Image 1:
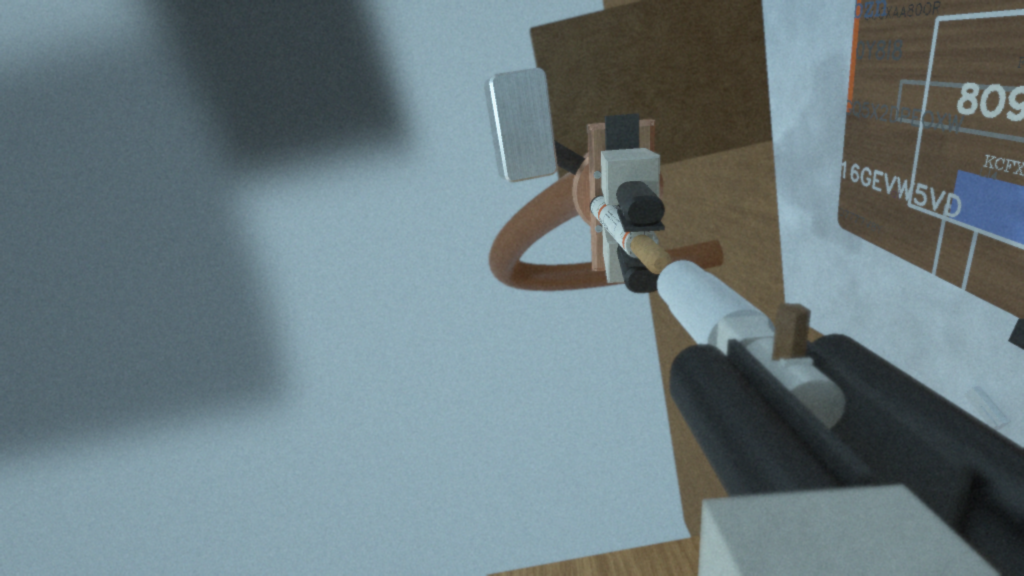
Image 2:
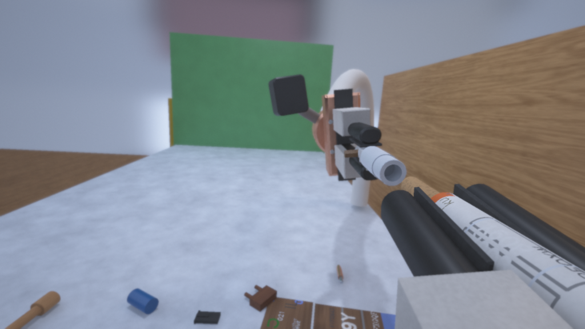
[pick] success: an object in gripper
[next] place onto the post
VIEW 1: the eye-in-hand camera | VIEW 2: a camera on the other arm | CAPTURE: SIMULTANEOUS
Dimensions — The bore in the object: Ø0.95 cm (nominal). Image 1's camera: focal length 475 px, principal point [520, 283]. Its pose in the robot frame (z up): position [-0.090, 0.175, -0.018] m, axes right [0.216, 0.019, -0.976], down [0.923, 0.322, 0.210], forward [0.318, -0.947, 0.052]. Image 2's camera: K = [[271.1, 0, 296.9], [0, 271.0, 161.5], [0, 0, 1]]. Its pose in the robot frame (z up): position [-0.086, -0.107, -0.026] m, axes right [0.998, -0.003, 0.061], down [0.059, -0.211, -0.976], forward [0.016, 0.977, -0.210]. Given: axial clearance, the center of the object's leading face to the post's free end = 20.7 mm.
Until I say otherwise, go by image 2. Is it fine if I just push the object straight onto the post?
Yes. It's lined up and straight, so slide it straight on.
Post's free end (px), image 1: [660, 263]
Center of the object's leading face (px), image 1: [680, 282]
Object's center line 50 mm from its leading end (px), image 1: [757, 356]
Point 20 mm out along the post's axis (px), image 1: [679, 281]
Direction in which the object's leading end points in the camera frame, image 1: [-0.02, -0.32, 0.95]
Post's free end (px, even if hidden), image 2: [408, 184]
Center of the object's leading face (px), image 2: [393, 173]
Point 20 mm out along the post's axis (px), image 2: [393, 173]
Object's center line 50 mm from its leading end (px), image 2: [368, 155]
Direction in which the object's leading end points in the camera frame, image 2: [0.00, 0.21, -0.98]
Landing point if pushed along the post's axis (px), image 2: [408, 184]
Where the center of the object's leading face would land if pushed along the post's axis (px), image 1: [660, 263]

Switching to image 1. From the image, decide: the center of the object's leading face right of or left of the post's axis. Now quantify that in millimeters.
0.0 mm
